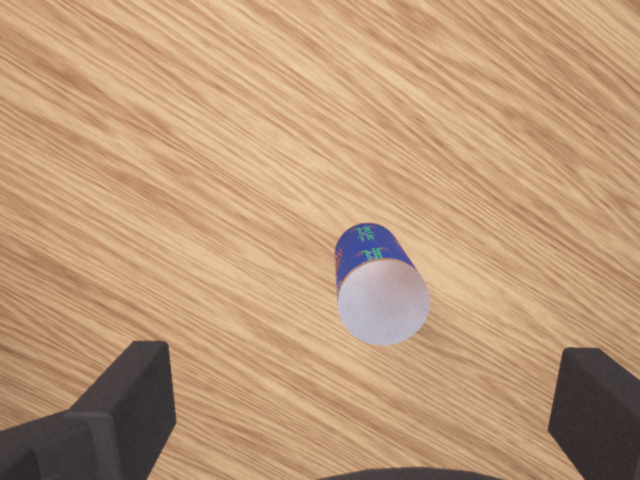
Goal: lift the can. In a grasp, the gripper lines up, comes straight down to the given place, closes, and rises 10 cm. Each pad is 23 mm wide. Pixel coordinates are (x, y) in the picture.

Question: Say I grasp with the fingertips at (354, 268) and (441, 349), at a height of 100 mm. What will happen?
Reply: A finger hits the can on the way in.
